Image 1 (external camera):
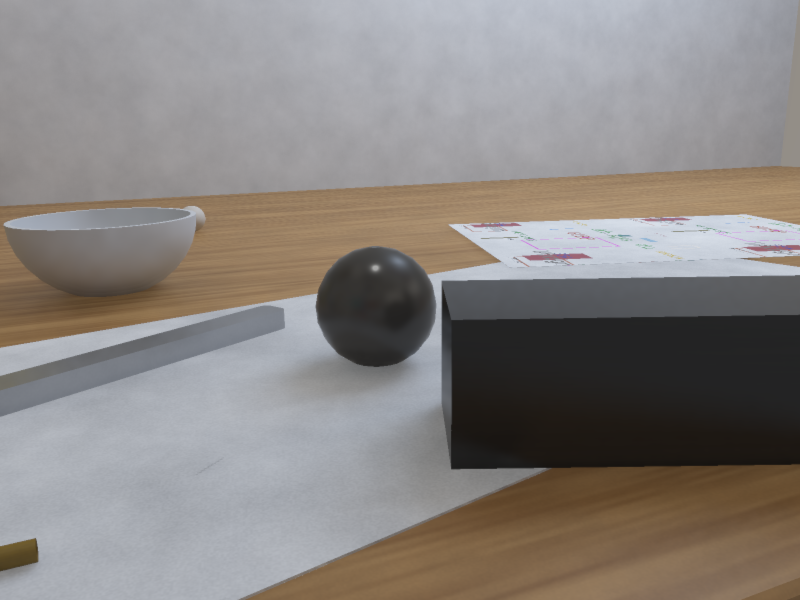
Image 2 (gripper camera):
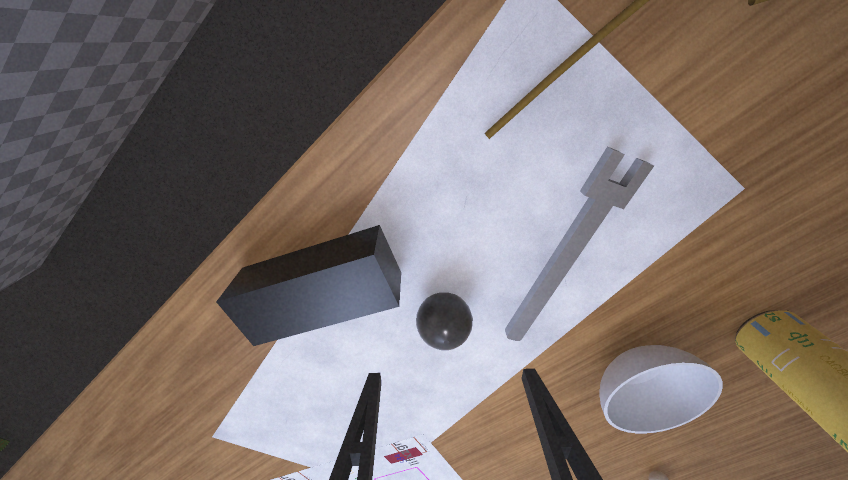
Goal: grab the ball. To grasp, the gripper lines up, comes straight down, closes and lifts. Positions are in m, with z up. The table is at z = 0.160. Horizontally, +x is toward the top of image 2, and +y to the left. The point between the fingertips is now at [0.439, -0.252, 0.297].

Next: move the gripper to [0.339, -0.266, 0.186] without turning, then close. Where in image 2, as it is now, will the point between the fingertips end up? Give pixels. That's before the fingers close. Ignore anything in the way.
[450, 341]

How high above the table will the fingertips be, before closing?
0.026 m

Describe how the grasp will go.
A finger catches its edge, and pushes it aside.
